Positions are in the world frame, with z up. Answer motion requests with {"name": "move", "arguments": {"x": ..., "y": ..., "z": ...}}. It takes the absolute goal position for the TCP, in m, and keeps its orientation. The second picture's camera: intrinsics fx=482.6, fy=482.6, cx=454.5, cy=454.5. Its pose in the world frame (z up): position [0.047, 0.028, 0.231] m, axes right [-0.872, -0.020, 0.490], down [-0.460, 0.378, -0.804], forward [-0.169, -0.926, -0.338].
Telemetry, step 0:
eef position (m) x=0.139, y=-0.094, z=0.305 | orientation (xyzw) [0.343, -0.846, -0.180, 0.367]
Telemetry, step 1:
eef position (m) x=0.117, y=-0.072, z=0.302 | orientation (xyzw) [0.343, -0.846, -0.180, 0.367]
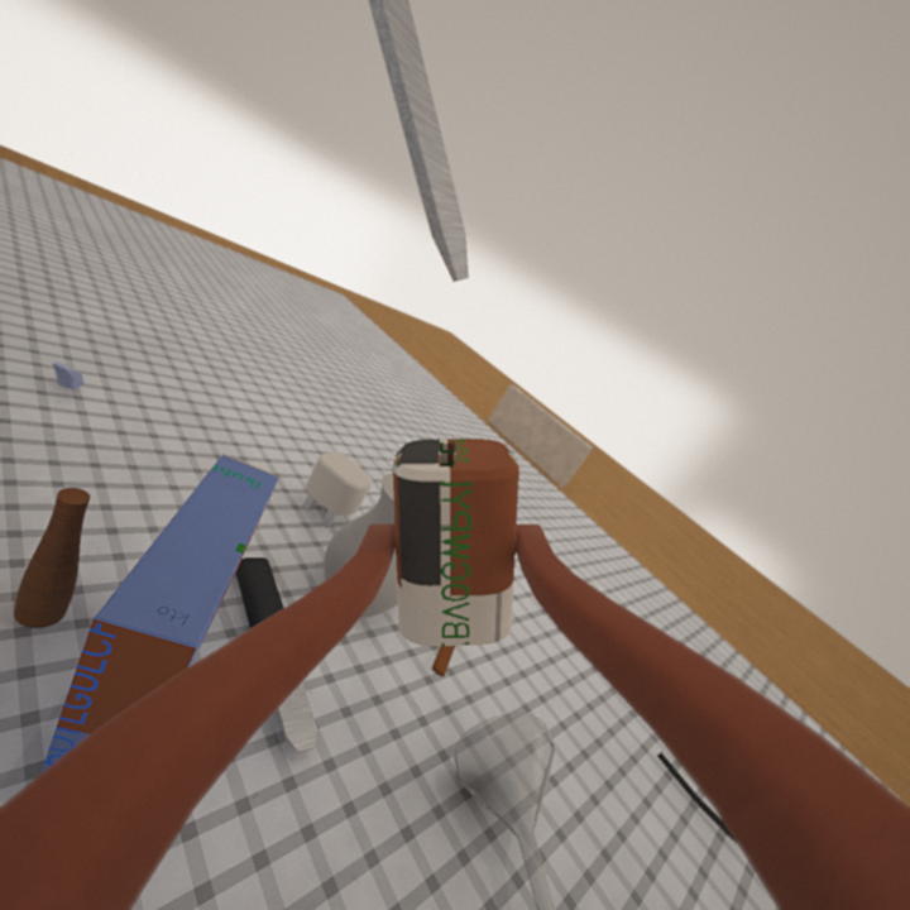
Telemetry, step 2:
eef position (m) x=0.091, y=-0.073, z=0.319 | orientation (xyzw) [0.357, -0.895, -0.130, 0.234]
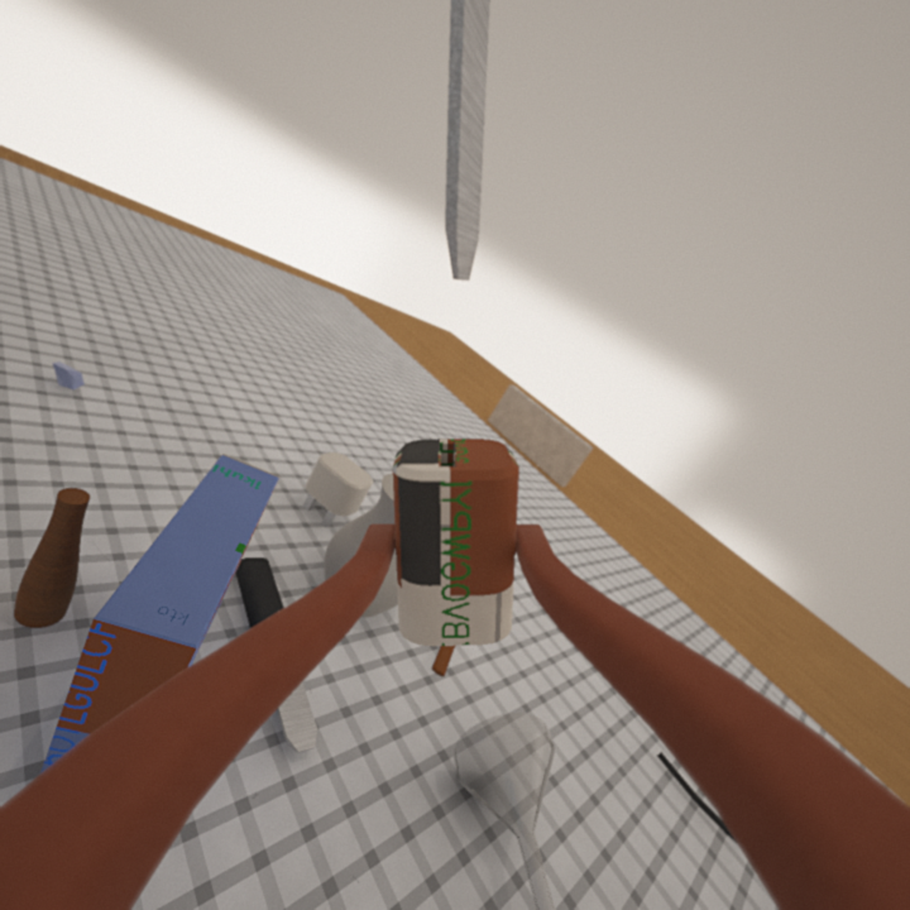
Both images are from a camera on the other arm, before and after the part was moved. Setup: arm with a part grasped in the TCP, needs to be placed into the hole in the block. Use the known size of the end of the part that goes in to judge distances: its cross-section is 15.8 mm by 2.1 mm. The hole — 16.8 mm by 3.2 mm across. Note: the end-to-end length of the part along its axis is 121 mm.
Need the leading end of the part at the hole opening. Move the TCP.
{"name": "move", "arguments": {"x": 0.076, "y": -0.073, "z": 0.287}}
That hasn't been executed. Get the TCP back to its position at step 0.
{"name": "move", "arguments": {"x": 0.139, "y": -0.094, "z": 0.305}}
